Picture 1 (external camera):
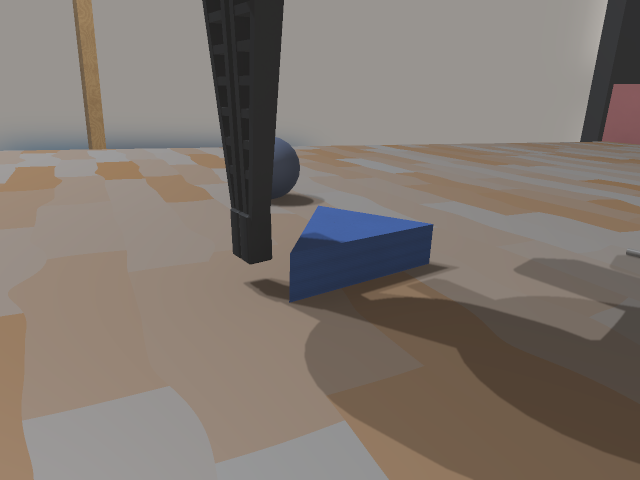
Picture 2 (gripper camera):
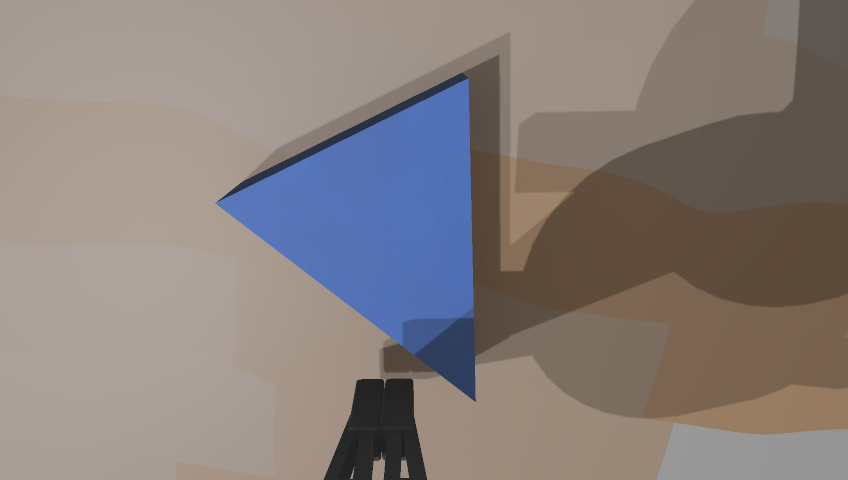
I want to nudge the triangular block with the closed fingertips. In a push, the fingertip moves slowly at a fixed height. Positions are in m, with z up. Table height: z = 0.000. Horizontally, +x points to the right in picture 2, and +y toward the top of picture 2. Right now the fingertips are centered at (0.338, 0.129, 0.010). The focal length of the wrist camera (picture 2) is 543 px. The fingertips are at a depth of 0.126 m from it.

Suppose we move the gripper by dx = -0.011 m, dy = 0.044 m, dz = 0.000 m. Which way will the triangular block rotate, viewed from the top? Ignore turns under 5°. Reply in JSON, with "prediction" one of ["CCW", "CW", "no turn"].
{"prediction": "CW"}
